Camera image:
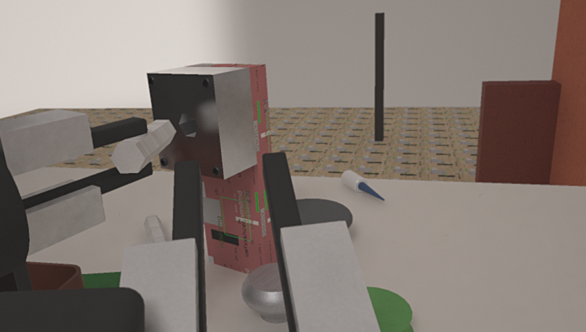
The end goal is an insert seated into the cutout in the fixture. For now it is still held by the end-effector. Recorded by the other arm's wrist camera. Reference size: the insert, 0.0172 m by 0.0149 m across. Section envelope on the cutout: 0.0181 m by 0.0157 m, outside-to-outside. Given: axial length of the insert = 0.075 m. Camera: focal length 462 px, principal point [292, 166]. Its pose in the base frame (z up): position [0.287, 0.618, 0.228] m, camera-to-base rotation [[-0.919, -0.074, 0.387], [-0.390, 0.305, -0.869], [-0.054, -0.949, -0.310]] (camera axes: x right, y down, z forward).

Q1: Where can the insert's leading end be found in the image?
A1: [163, 131]
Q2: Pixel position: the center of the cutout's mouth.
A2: [188, 125]
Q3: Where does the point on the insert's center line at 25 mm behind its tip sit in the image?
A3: [153, 138]
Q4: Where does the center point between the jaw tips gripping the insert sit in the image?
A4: [145, 145]
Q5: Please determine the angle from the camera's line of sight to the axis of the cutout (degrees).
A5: 47
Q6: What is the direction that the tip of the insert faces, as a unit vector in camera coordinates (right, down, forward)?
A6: [-0.04, -0.25, 0.97]
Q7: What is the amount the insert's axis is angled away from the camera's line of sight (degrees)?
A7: 17
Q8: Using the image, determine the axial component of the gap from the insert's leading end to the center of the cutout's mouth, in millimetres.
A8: 19
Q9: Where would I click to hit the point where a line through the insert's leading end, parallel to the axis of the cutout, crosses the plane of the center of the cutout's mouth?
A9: [184, 125]
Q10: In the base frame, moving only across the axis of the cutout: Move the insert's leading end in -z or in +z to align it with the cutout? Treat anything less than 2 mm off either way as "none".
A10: none
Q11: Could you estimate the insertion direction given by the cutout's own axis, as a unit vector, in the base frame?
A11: [-0.17, -0.99, 0.00]
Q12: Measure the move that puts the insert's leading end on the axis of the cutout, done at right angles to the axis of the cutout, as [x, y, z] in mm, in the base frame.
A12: [-4.1, 0.7, 0.2]
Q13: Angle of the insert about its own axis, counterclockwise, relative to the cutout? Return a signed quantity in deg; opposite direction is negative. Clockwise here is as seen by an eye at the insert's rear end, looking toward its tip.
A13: -3
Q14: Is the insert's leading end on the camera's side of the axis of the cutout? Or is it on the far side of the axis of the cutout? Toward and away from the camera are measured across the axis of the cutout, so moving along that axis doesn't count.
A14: Far side
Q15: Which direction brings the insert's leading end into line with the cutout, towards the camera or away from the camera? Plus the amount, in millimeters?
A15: 4 mm towards
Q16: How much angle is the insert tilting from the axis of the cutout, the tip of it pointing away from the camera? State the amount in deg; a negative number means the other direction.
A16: 35
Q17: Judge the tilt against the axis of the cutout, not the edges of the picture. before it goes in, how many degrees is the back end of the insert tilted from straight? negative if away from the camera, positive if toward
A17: +35°
